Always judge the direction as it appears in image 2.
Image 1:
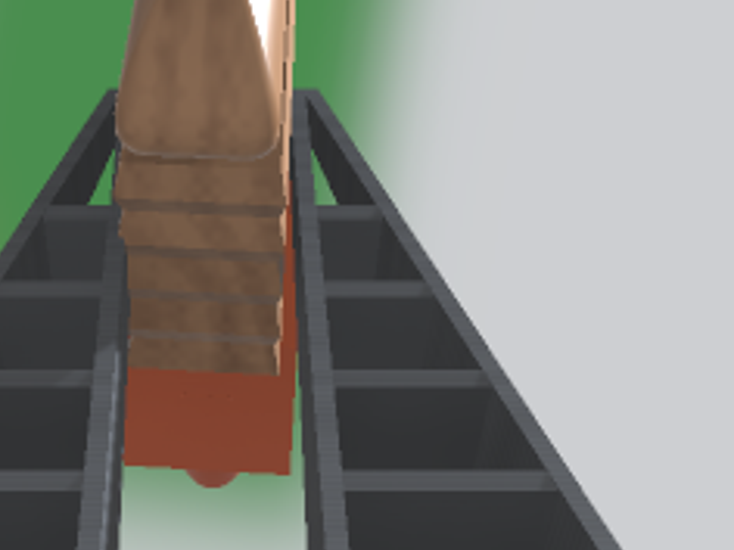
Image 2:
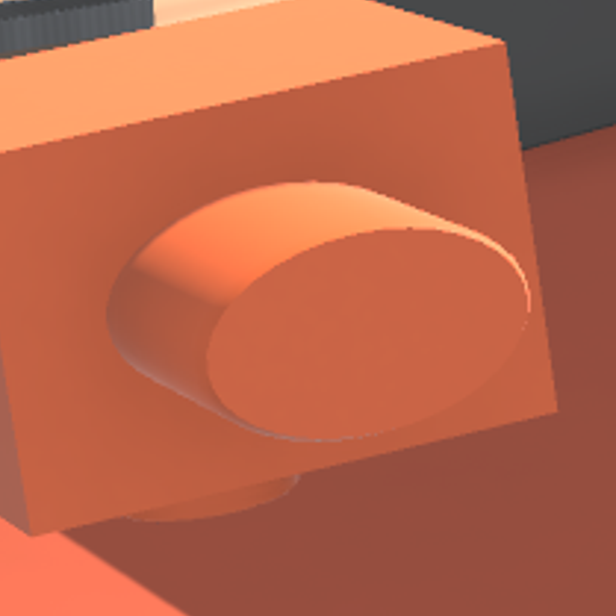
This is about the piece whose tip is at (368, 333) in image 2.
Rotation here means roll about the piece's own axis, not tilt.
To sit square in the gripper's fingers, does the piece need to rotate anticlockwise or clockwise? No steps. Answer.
clockwise
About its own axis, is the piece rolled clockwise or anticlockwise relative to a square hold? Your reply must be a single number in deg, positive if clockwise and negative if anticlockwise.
-4
